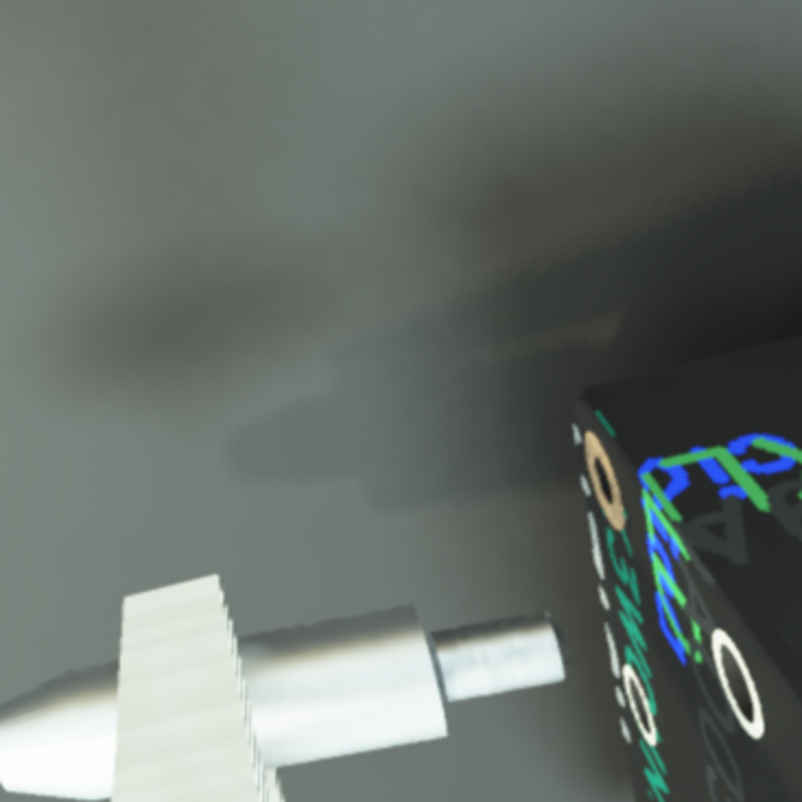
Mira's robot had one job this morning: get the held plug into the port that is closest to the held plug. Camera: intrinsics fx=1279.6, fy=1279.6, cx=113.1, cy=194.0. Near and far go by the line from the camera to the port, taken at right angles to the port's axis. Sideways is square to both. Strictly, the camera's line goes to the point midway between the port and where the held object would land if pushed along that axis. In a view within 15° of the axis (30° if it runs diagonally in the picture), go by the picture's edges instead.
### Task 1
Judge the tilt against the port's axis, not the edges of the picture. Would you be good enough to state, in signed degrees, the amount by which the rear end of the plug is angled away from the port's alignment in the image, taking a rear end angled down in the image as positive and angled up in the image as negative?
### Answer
-2°
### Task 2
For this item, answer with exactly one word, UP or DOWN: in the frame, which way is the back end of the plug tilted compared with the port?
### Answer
UP
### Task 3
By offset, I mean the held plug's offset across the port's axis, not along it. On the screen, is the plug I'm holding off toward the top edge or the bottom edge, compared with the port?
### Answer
top
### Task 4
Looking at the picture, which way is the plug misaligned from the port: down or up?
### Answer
Up
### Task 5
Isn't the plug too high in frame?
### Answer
Yes
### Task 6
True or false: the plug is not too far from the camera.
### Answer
False
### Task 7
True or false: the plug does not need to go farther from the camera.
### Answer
True
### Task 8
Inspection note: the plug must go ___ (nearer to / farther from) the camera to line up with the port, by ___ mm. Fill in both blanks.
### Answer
Nearer to, 6 mm
